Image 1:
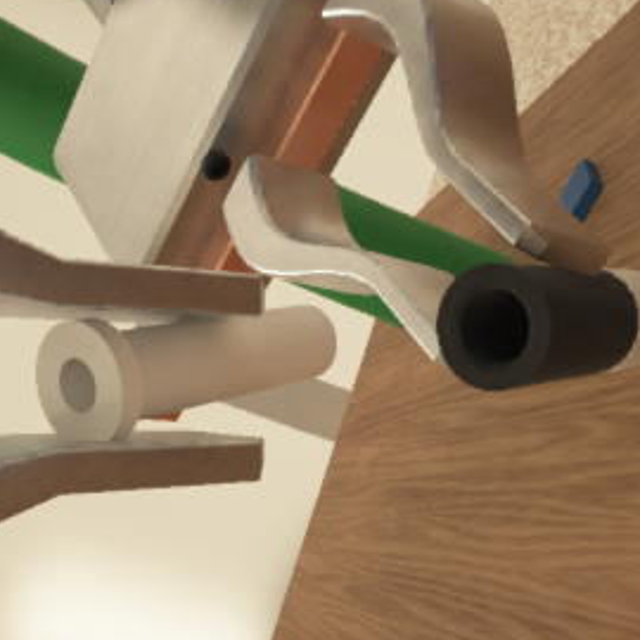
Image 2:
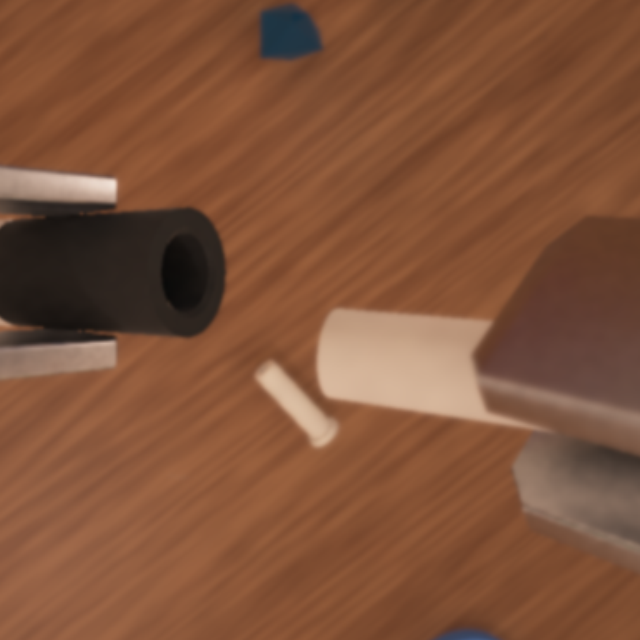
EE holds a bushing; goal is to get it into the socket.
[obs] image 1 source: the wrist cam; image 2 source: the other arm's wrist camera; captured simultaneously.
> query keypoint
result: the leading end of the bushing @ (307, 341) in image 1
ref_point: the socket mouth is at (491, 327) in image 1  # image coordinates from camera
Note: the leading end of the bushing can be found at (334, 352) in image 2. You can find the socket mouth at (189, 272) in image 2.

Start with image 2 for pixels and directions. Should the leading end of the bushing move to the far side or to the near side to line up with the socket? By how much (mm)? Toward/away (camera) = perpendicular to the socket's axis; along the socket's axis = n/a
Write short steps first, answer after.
Image 2: tip at (334, 352), socket at (189, 272)
Image 1: tip at (307, 341), socket at (491, 327)
Let g be the gap along the axis, d the offset away from image 2's camera, and s the offset downward in image 2
s ≈ 7.1 mm
In image 2 it looks 12.1 mm out along the axis: 0.8 g + 0.6 d - 0.03 s = 12.1
In image 1 it looks 18.2 mm out along the axis: 0.47 g - 0.62 d + 0.63 s = 18.2
Solving: g = 20.4 mm, d = -6.7 mm
Answer: far side, 6.7 mm
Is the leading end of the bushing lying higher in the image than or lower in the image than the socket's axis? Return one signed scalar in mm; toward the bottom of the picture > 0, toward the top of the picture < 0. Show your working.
Tip at (334, 352), socket at (189, 272)
Gap along the axis ≈ 20.4 mm
Pushed straight in, it lands at (147, 339)
Its miss has a component of 68.1 px toward the bottom of the picture
Scale that way ≈ 9.58 px/mm
Offset = 68.1 / 9.58 = 7.1 mm
Answer: 7.1
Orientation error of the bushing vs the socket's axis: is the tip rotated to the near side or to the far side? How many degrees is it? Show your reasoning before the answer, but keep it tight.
If it were straight, the bushing would be seen about 65° from end-on
It's seen about 69° from end-on
Its back end leans 69 - 65 = 4° to the far side, so its tip points to the near side
Answer: near side, 4°
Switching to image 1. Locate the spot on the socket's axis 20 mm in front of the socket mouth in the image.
(390, 333)
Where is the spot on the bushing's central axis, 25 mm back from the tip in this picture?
(114, 378)
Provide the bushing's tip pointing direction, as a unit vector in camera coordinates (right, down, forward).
[0.58, -0.17, 0.80]
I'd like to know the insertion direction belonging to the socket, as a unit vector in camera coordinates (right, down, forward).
[0.59, -0.09, 0.80]
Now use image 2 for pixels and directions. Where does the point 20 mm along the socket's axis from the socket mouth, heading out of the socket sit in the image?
(364, 272)
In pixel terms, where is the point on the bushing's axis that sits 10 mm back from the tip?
(460, 367)
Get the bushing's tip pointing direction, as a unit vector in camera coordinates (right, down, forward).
[-0.84, -0.05, 0.53]
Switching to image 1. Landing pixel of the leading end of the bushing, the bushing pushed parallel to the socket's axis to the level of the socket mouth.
(416, 333)
